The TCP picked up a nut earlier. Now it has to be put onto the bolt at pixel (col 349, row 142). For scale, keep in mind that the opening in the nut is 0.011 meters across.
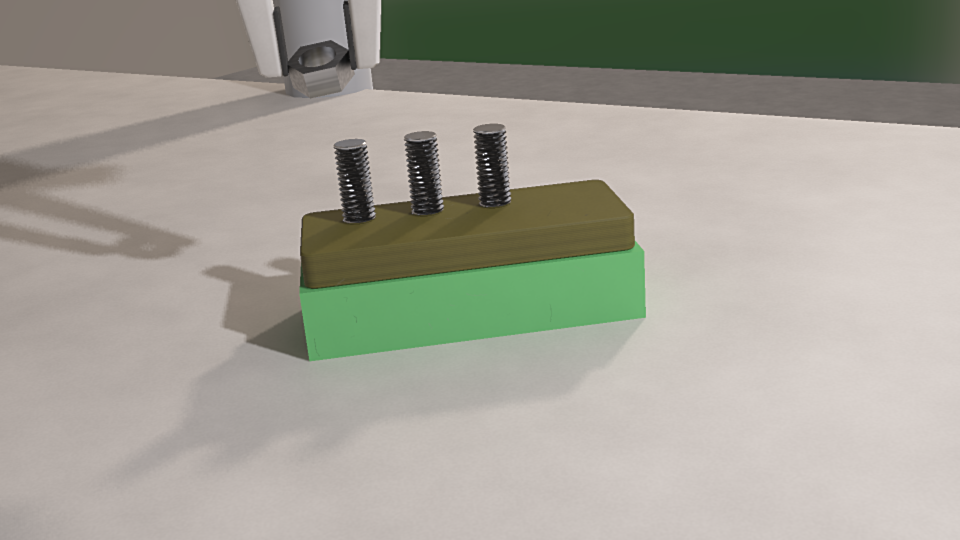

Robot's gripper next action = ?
Tilt the nut's upper end 7.0 deg to the right and 20.1 deg further from the camera, pivoting on its leading end. Shift the nut 0.005 m to the right and 0.011 m nearer to the camera. Then push it straight on.

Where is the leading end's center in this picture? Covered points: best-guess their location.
(324, 81)

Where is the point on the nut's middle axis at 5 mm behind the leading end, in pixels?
(320, 67)

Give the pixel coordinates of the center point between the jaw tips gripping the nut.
(320, 70)

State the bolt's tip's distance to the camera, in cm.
31.7 cm

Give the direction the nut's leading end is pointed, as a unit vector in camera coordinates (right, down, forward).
[0.14, 0.74, 0.66]

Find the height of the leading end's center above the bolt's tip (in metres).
0.016

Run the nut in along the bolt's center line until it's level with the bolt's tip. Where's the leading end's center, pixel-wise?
(331, 136)
